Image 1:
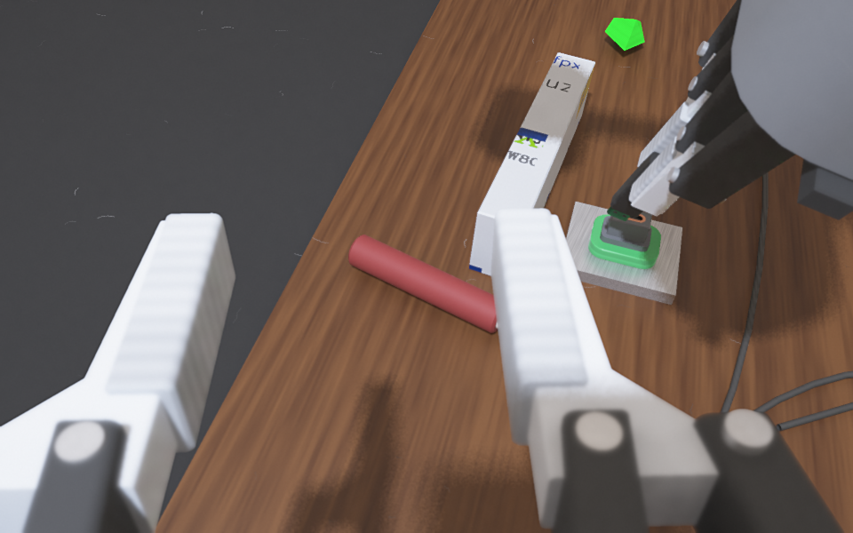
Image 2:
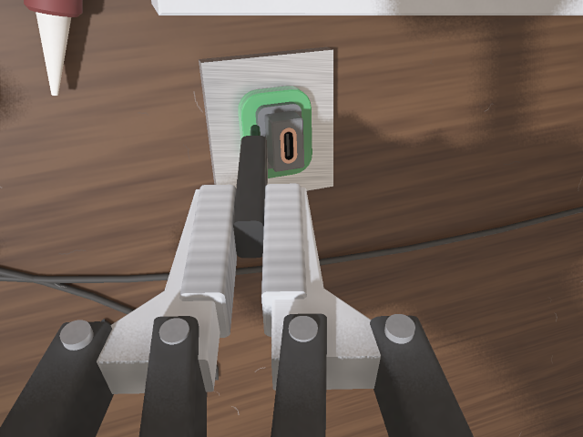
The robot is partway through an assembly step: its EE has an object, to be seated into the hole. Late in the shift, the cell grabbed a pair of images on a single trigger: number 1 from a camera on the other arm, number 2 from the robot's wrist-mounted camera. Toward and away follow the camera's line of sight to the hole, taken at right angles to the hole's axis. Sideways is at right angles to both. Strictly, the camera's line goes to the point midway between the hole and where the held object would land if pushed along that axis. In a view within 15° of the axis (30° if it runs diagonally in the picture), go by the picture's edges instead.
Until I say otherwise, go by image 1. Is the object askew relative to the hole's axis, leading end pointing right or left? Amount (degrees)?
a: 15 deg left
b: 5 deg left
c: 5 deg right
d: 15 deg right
a

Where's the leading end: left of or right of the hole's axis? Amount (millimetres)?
left, 5.4 mm

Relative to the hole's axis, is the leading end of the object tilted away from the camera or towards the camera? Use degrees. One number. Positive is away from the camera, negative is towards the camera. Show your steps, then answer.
Leading end at [616, 215]
10 mm back along its center line: [628, 202]
If it were straight, that would be at [623, 195]
The difference has a component of 4.4 px towards the camera
At about 1.76 px/mm, that's 4.4 / 1.76 = 2.5 mm
Its back end leans asin(2.5 / 10) = 14° that way, so its leading end points away from the camera
Answer: 14

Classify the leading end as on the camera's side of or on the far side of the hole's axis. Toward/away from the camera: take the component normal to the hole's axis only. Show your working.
Image 1: leading end at [616, 215], hole at [631, 216]
Image 2: leading end at [255, 138], hole at [288, 145]
Let g be the gap along the axis, d the offset away from image 1's camera, and s the offset to the right in image 1
s ≈ -5.4 mm
In image 1 it looks -1.4 mm out along the axis: 0.77 g + 0.64 d + 0.01 s = -1.4
In image 2 it looks -5.1 mm across the axis (right is positive): 0.75 d - 0.66 s = -5.1
Solving: g = 7.9 mm, d = -11.6 mm
Answer: camera's side
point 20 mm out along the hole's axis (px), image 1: [646, 176]
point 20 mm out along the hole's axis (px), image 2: [311, 172]
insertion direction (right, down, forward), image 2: [-0.29, -0.45, 0.84]
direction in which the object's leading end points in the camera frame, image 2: [-0.02, -0.67, 0.74]
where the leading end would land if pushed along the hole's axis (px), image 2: [249, 128]
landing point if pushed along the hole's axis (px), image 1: [611, 230]

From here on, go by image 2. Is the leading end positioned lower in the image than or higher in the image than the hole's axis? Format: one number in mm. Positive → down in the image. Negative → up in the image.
-6.1

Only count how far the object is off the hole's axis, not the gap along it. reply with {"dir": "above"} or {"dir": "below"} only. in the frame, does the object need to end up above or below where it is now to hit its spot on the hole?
{"dir": "below"}

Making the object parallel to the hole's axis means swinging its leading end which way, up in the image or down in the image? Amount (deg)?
down, 14 deg

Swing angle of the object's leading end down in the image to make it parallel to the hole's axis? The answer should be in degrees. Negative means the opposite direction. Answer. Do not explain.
14
